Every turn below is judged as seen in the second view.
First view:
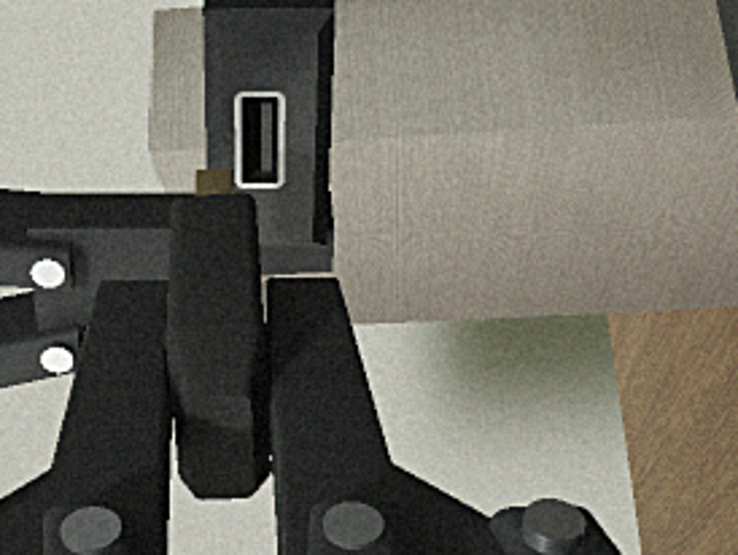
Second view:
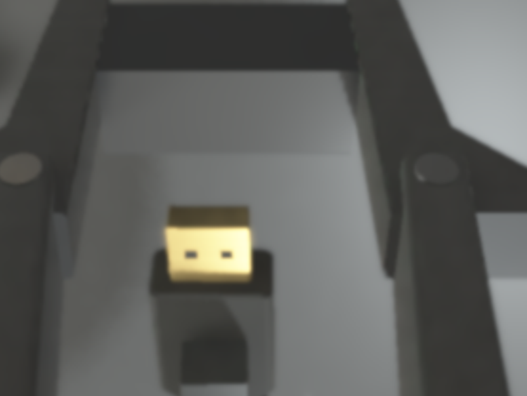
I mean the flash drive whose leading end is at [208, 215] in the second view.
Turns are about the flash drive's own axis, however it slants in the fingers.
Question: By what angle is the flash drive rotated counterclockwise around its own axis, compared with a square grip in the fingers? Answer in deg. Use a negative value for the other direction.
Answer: -2

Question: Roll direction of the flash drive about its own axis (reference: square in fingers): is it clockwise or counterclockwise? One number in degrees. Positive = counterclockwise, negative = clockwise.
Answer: -2
